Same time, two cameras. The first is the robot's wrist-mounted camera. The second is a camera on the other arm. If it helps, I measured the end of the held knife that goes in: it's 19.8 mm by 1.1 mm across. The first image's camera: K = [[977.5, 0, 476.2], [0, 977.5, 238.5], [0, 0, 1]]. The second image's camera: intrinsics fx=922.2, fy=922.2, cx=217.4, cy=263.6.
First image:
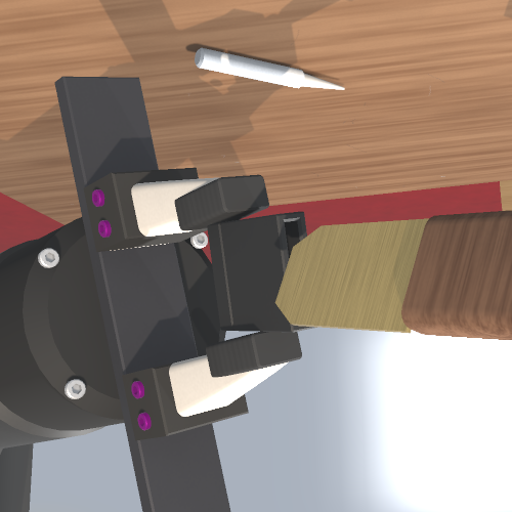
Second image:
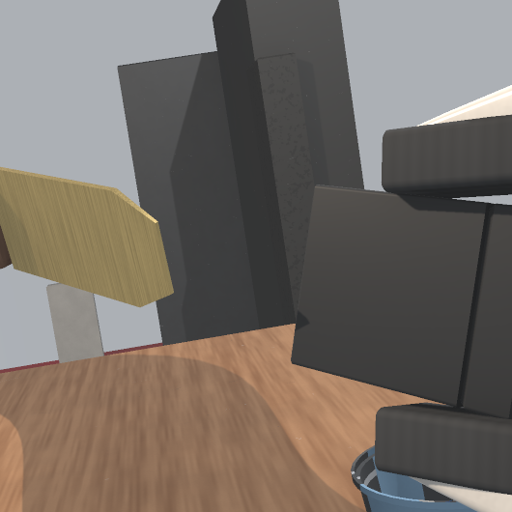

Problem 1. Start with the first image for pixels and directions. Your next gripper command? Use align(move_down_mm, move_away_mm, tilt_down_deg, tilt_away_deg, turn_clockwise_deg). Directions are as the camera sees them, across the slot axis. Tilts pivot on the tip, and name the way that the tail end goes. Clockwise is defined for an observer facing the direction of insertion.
align(-0.6, 13.6, -2, -2, -28)
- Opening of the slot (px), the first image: (298, 271)
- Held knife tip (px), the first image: (285, 275)
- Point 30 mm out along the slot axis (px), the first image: (379, 266)
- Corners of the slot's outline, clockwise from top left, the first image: (285, 221), (298, 220), (311, 319), (298, 322)
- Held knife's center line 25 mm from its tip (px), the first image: (362, 274)
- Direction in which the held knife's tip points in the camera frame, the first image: [-0.69, 0.03, 0.72]
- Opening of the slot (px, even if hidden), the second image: (314, 274)
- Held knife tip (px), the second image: (164, 258)
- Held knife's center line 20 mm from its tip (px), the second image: (78, 237)
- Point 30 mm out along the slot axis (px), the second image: (166, 247)
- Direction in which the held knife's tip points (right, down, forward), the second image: [0.73, 0.17, -0.66]
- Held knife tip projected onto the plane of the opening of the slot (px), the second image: (256, 276)
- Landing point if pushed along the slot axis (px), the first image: (242, 277)
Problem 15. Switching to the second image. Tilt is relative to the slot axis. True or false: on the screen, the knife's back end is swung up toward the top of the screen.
True
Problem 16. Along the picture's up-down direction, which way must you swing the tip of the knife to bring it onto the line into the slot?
Upward
